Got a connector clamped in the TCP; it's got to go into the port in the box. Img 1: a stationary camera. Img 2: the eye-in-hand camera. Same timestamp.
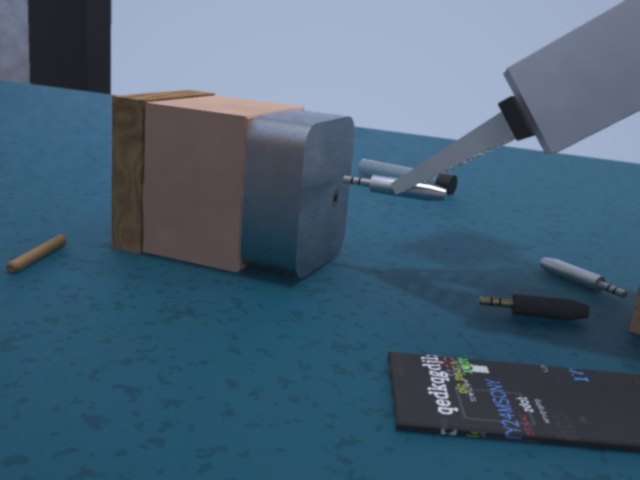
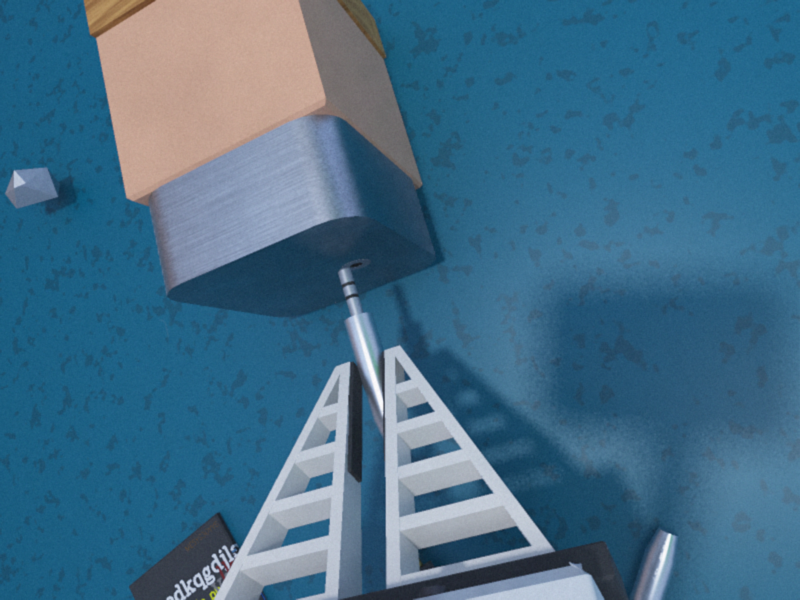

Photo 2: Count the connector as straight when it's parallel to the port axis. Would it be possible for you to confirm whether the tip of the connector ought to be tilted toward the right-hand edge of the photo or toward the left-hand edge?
It ought to be tilted toward the right-hand edge.
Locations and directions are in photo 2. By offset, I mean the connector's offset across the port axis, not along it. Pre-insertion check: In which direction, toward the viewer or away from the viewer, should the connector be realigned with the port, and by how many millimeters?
Away from the viewer, 9 mm
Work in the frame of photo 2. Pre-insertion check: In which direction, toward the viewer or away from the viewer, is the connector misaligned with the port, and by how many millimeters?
Toward the viewer, 9 mm
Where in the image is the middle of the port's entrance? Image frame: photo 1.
x=335, y=198
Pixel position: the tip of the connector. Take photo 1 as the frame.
x=343, y=179
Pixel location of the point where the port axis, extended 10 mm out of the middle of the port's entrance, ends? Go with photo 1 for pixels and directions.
x=355, y=201
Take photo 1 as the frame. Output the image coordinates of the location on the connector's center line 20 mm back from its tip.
x=384, y=185
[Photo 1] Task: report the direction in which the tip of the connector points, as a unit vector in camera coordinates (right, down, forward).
[-0.93, -0.17, 0.32]
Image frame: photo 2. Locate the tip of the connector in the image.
x=343, y=269
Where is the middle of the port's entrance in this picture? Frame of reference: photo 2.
x=356, y=264
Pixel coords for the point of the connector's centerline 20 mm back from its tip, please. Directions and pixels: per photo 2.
x=364, y=339
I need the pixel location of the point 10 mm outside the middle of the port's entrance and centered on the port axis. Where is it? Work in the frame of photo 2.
x=365, y=297
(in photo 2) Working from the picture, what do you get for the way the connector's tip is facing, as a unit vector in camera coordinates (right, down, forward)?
[-0.30, -0.93, 0.23]
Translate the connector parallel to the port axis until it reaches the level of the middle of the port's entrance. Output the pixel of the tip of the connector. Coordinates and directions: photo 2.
x=341, y=259
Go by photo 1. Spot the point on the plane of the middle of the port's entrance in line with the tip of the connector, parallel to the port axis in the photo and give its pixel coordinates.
x=337, y=178
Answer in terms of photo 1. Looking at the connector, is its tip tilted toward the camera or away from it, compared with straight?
toward
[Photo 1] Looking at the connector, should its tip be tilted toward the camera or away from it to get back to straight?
away
